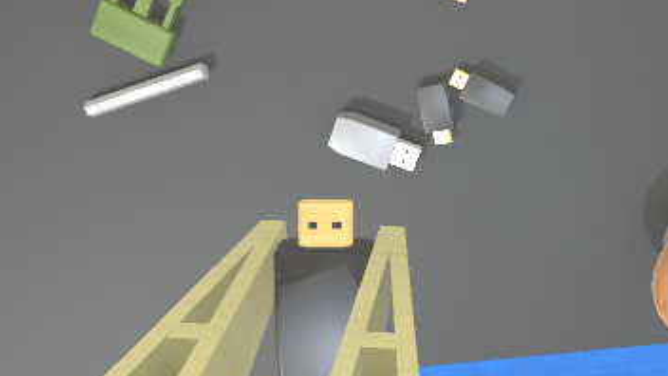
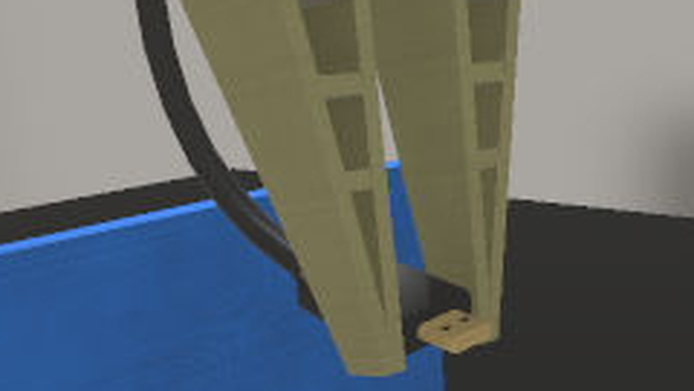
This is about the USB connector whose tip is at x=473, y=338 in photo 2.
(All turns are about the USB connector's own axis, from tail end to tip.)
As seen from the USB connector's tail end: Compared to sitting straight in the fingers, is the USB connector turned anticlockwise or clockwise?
Clockwise
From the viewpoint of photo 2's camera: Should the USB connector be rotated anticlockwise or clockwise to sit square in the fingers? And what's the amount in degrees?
Clockwise, 7°
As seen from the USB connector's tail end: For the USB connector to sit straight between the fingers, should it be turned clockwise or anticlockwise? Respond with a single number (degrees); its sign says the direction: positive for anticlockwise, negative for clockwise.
7
